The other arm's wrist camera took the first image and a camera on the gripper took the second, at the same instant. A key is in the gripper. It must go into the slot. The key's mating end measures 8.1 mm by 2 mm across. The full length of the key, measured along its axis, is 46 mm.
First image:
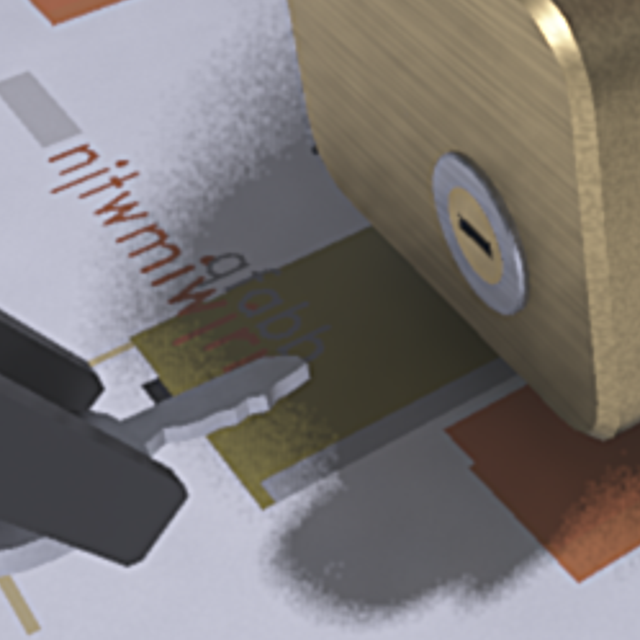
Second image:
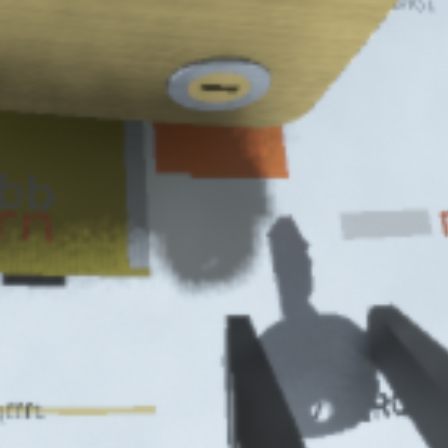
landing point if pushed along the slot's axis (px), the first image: (517, 265)
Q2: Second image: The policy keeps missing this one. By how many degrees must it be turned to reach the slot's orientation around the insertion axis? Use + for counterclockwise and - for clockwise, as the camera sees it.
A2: -9°
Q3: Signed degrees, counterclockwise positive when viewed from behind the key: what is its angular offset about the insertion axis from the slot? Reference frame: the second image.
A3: +9
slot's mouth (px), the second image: (219, 87)
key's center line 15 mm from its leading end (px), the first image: (188, 418)
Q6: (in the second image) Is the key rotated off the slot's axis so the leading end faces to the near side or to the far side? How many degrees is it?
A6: 3° to the far side
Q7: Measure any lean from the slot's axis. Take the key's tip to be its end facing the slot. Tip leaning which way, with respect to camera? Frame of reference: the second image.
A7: Away from the camera.
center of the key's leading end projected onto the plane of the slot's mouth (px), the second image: (270, 86)
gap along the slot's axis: 30.6 mm
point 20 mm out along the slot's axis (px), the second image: (225, 171)
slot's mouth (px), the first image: (475, 235)
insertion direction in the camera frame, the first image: [0.81, -0.33, 0.48]
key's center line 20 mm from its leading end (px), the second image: (301, 308)
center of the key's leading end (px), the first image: (303, 366)
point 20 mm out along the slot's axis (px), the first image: (341, 296)
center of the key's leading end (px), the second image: (284, 217)
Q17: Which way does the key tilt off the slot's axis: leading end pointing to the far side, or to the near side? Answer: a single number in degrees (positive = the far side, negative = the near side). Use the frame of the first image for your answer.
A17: 6
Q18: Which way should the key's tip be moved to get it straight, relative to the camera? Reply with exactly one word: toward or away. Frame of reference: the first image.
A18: toward
